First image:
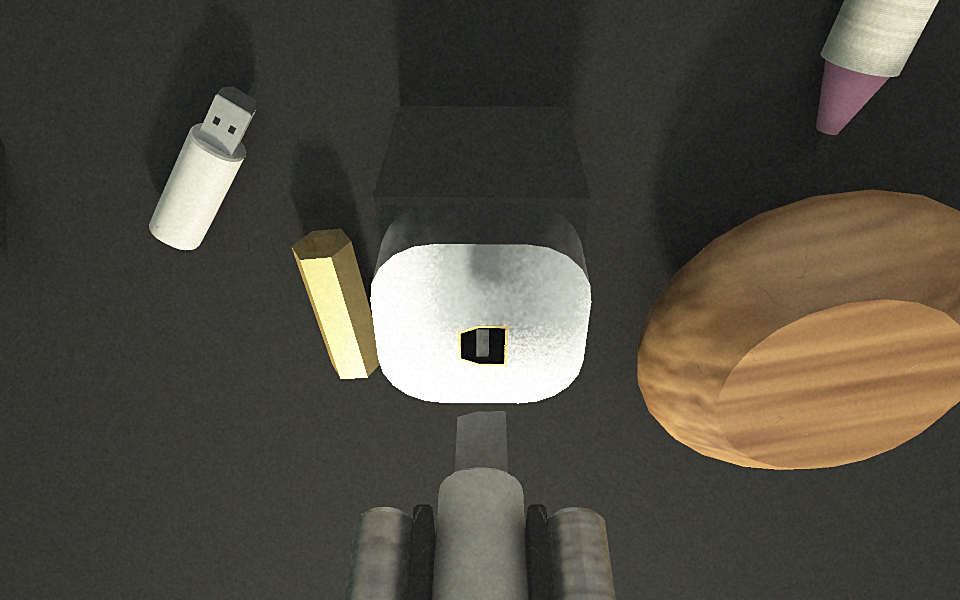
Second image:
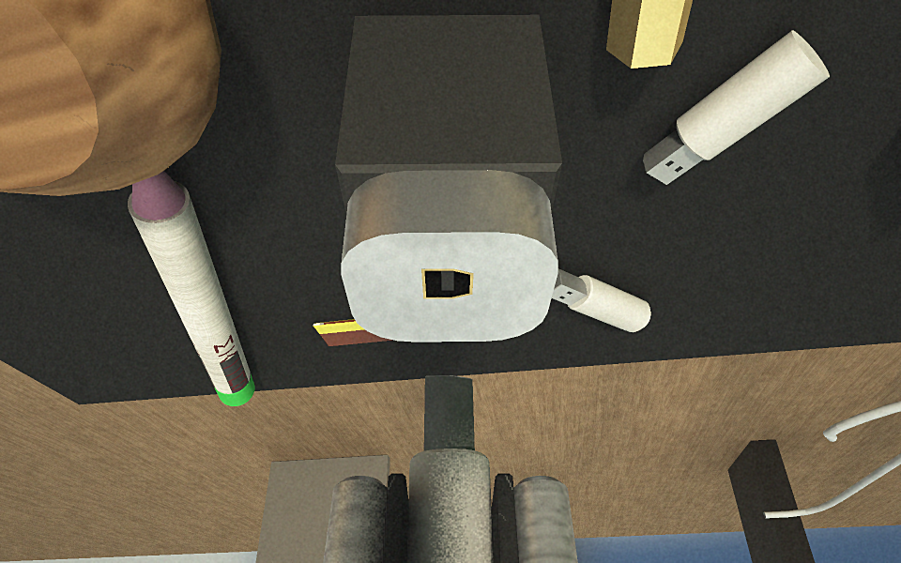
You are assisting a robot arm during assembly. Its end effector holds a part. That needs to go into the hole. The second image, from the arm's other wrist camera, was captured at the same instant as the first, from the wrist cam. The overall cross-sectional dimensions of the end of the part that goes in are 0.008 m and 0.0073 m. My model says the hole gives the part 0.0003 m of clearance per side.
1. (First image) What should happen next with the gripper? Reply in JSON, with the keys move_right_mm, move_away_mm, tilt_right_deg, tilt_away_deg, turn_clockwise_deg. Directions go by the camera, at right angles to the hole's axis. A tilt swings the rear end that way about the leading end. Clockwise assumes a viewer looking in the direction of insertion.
{"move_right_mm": 0.1, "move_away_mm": 0.2, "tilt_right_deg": 0, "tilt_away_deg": 0, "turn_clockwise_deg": 0}
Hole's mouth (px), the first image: (482, 346)
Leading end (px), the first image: (481, 428)
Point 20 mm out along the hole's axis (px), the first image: (481, 433)
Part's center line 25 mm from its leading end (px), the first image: (480, 583)
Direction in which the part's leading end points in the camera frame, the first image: [0.01, -0.61, 0.79]
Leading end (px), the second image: (448, 385)
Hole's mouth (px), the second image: (447, 284)
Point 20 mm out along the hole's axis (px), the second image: (448, 390)
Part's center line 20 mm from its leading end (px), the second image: (449, 518)
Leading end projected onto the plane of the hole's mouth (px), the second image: (448, 284)
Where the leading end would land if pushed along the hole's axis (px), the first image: (482, 345)
